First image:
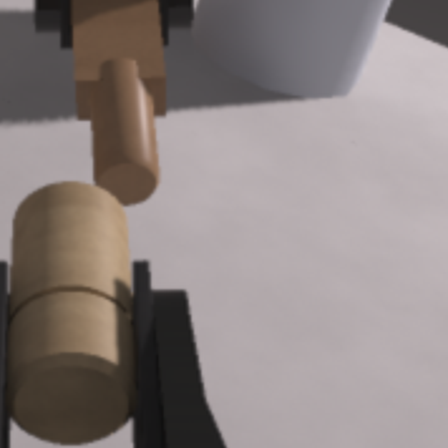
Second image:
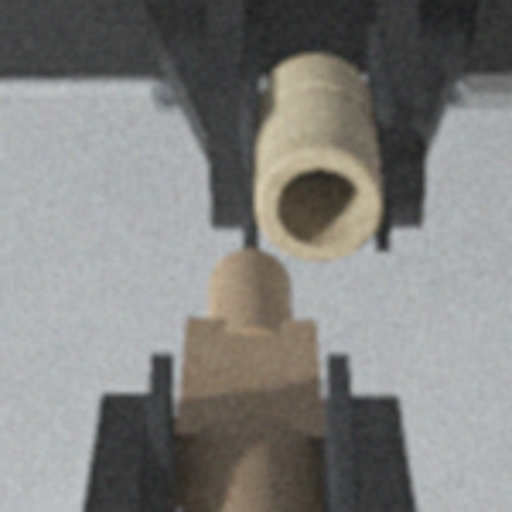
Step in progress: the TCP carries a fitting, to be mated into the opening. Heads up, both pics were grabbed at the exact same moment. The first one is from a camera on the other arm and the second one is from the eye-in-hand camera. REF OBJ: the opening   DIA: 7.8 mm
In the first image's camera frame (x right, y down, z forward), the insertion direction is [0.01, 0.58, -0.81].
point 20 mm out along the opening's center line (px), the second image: (323, 316)
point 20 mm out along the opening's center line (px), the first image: (69, 107)
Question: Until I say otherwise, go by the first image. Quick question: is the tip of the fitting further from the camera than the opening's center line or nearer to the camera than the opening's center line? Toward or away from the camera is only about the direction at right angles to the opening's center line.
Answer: further
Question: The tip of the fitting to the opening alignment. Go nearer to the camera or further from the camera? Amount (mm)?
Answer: nearer, 2.8 mm
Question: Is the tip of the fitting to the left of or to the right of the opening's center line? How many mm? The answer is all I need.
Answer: right, 6.0 mm
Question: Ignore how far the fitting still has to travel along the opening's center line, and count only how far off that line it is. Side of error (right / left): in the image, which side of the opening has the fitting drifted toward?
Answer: Right
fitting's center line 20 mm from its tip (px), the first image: (118, 66)
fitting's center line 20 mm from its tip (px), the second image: (249, 385)
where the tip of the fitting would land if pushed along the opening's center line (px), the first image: (130, 243)
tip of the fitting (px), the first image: (127, 184)
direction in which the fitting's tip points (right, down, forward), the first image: [0.02, 0.65, -0.76]
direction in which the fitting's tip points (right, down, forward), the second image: [0.01, -0.37, 0.93]
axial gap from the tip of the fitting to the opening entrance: 9.4 mm
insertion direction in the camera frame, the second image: [0.02, -0.45, 0.90]
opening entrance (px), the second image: (319, 207)
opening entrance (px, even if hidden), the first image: (70, 223)
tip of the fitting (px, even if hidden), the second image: (250, 282)
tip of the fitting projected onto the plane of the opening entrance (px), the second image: (251, 233)
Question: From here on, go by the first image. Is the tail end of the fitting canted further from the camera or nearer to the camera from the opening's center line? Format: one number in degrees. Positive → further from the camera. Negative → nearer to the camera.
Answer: -5
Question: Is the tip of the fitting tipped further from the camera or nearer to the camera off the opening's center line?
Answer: further
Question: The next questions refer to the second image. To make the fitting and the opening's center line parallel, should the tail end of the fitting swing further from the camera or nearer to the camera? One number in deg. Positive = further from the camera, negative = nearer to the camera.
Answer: 5
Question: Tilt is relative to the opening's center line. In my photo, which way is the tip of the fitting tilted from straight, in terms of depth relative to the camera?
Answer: Away from the camera
